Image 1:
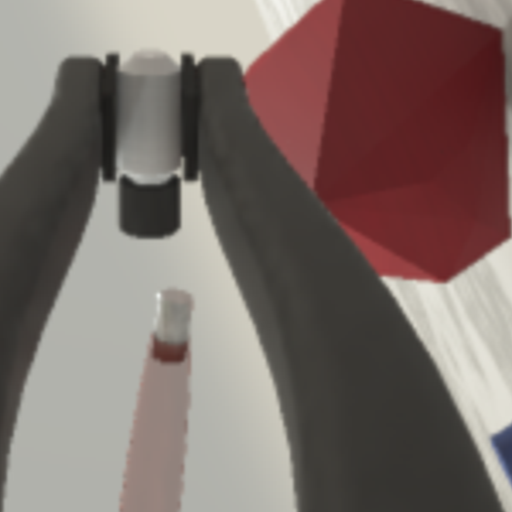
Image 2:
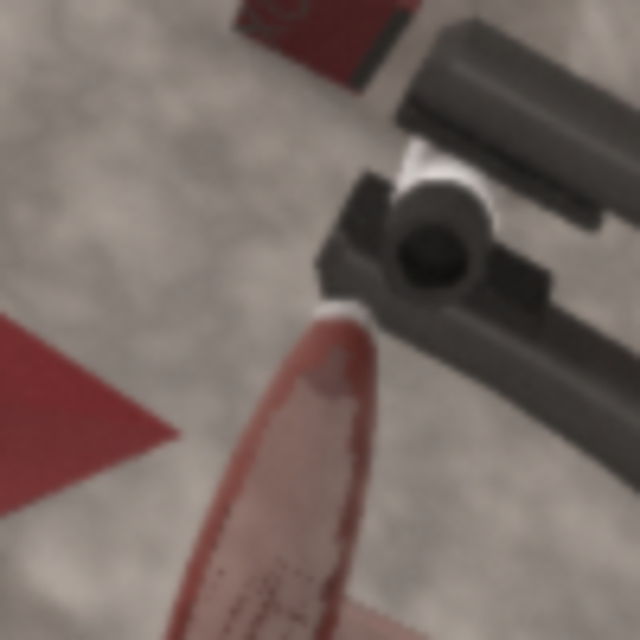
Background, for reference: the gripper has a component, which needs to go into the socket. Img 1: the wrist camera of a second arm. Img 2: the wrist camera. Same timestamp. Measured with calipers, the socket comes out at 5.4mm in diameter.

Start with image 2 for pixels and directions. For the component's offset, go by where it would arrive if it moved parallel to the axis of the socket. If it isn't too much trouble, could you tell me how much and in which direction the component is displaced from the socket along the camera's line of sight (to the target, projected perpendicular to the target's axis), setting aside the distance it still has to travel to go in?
2.6 mm away from the camera
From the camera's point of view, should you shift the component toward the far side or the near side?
The near side
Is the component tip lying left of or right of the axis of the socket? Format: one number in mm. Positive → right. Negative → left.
-4.9
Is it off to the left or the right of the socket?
left
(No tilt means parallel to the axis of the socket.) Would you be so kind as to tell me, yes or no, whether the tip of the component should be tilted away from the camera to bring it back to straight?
No
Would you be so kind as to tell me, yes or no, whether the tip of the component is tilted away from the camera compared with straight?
Yes
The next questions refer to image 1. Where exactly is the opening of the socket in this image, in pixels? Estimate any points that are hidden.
(149, 229)
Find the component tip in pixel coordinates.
(176, 296)
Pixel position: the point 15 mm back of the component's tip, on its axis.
(163, 396)
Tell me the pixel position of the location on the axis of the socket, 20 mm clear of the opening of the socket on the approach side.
(149, 370)
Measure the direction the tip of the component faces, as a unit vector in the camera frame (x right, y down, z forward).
[0.11, -0.98, -0.17]
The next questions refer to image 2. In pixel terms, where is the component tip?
(344, 330)
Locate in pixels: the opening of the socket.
(433, 260)
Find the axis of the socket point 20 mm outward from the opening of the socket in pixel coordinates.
(407, 365)
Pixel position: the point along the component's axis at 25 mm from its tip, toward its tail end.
(309, 442)
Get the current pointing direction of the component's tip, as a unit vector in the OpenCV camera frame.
[-0.01, -0.34, 0.94]
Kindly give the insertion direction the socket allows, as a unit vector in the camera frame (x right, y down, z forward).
[0.02, -0.44, 0.90]
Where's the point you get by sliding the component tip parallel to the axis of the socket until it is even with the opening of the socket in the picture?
(362, 273)
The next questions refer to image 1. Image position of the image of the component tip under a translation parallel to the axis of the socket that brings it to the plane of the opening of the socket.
(176, 218)
